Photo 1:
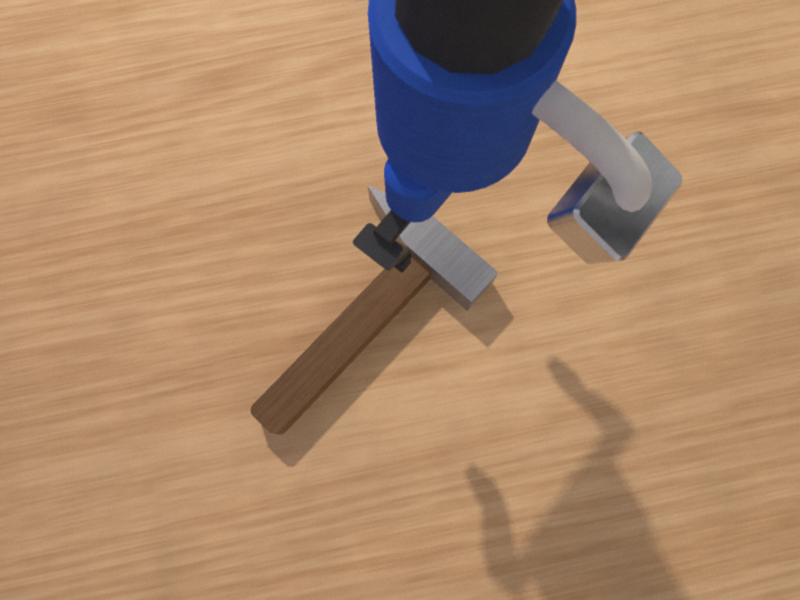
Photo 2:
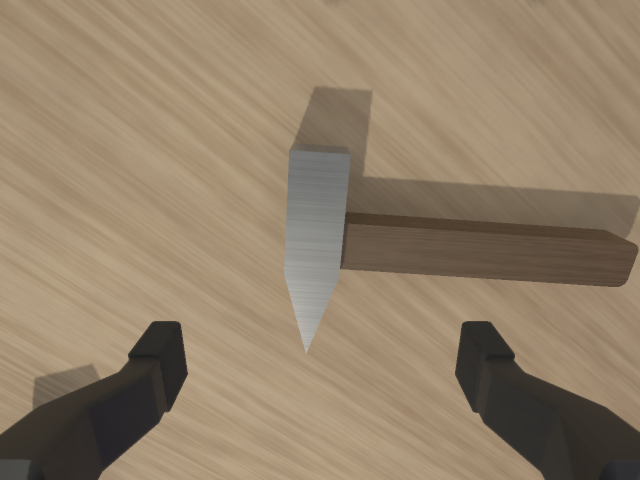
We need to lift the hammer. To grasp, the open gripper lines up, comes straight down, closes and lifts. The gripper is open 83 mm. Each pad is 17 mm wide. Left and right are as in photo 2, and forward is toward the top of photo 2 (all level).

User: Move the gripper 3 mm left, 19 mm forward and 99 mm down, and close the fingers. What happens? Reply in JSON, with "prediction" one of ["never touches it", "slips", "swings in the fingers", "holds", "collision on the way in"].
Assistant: {"prediction": "holds"}

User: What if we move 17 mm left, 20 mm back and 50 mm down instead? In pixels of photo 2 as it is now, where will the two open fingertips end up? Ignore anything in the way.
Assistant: (189, 319) and (377, 319)

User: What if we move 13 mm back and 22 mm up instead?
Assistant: (163, 442) and (479, 442)

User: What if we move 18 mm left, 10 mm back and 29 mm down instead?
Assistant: (164, 324) and (381, 324)

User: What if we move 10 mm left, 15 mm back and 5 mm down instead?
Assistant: (166, 377) and (417, 377)

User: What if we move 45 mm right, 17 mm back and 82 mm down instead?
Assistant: (328, 281) and (489, 280)

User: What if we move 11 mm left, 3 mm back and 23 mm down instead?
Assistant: (175, 316) and (404, 316)

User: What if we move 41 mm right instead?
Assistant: (320, 349) and (593, 349)
